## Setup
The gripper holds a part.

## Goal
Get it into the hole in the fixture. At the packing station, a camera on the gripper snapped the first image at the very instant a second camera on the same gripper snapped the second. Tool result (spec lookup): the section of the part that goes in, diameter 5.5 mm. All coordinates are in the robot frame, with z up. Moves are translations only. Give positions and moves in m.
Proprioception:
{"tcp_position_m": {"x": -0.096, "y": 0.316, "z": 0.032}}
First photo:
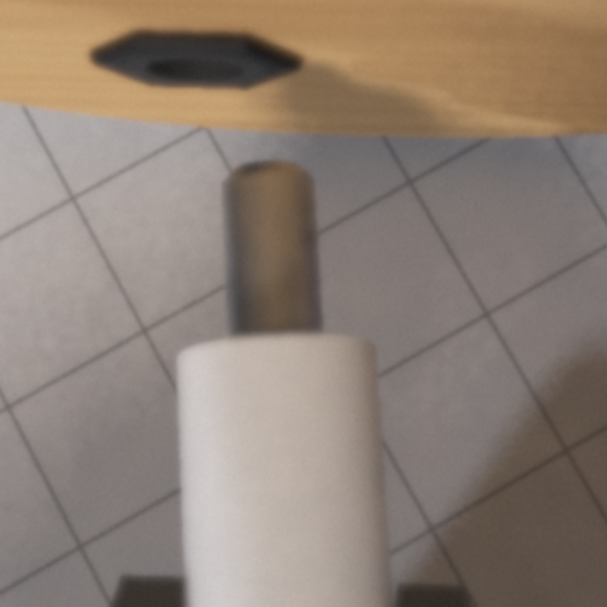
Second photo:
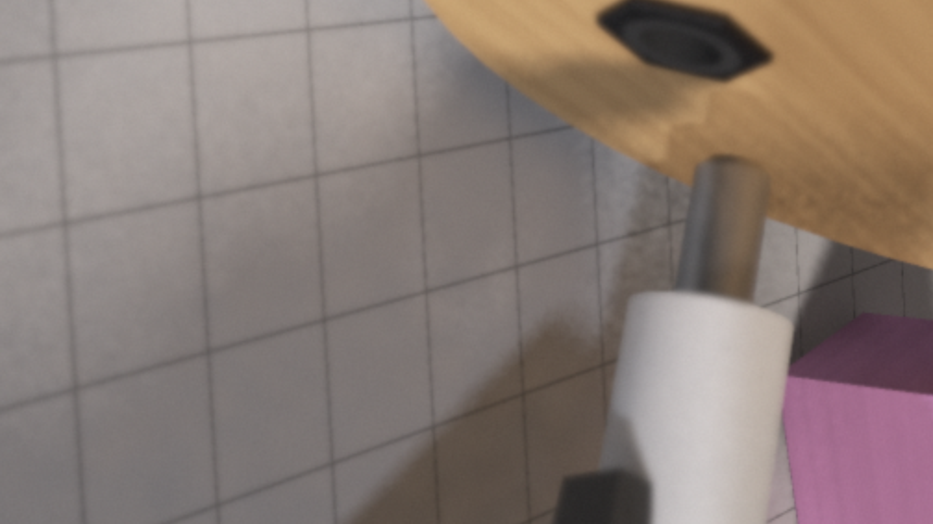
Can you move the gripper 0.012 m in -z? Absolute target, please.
{"x": -0.096, "y": 0.316, "z": 0.020}
